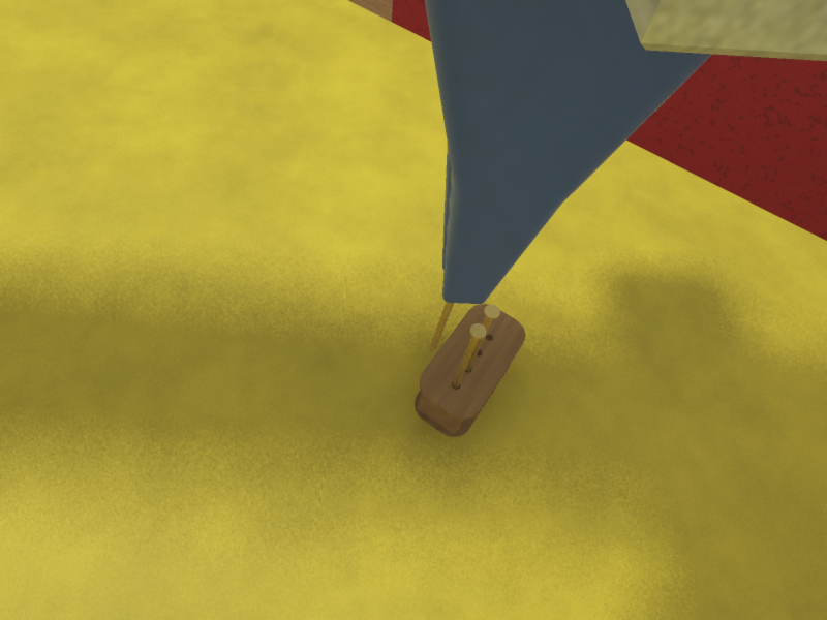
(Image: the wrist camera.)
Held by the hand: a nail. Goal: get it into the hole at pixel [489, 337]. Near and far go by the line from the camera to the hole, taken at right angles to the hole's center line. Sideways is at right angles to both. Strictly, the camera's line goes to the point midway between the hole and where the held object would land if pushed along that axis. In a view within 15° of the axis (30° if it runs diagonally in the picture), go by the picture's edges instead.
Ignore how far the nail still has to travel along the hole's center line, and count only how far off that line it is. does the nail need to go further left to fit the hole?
no
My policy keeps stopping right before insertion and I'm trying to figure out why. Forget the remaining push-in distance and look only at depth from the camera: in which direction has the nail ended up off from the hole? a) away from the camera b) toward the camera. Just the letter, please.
b
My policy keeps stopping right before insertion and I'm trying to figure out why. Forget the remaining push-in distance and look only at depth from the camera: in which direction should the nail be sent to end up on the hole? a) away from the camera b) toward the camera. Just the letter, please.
a
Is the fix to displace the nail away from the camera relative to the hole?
Yes
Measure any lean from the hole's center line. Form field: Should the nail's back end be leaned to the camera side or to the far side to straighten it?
The back end should be leaned 5° to the camera side.
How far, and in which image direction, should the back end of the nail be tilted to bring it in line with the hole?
3° to the left
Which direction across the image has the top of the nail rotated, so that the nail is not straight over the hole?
Right
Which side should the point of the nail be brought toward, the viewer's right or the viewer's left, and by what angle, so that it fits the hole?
The viewer's right, 3°
